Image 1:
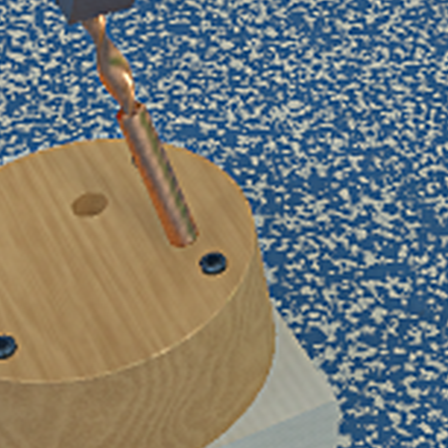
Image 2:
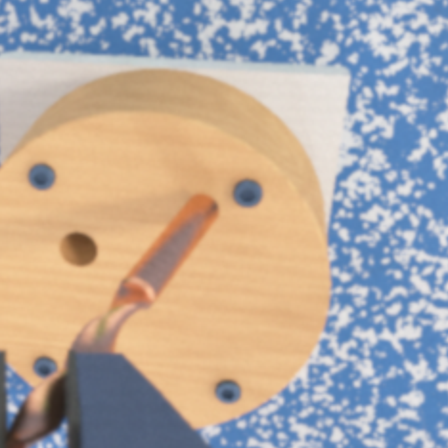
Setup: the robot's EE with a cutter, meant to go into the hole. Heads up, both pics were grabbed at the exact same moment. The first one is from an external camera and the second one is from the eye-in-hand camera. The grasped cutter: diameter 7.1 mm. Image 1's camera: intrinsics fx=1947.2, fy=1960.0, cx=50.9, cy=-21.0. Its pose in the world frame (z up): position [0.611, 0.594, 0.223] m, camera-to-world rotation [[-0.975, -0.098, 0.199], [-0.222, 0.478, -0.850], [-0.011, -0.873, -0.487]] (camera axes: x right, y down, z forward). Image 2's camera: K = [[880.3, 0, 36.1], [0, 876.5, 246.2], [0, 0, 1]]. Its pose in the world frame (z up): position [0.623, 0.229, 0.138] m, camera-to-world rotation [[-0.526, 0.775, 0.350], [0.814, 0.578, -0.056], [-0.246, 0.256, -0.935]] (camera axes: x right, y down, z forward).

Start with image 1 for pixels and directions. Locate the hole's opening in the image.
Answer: (89, 204)

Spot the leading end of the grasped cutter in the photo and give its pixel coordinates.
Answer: (185, 240)

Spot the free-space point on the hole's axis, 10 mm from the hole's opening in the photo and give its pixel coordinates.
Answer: (81, 172)

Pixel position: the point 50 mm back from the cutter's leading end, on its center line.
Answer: (103, 46)

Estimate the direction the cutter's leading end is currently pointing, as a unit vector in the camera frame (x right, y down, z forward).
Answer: [0.38, 0.88, 0.30]

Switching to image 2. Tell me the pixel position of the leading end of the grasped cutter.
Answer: (204, 207)

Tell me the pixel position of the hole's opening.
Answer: (78, 249)

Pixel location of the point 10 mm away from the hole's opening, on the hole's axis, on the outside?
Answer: (68, 270)

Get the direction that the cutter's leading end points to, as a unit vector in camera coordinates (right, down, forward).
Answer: [0.50, -0.49, 0.71]

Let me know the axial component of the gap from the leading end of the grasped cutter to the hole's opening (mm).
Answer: 3 mm

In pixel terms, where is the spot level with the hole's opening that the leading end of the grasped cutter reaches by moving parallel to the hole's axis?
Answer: (205, 202)

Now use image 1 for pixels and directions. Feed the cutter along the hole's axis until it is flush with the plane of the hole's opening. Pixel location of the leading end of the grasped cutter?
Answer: (187, 249)

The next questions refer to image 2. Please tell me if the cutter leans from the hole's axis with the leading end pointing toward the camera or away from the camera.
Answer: toward

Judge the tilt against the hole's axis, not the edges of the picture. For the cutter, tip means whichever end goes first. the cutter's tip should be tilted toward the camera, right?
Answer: no

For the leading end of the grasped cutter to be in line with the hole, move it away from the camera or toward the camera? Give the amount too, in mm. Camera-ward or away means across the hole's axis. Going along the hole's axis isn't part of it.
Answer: away, 21 mm

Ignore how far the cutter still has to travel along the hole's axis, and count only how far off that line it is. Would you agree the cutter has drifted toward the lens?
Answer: Yes

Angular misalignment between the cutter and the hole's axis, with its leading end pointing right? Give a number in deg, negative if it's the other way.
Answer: 14

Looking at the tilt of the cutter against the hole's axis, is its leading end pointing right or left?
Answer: right
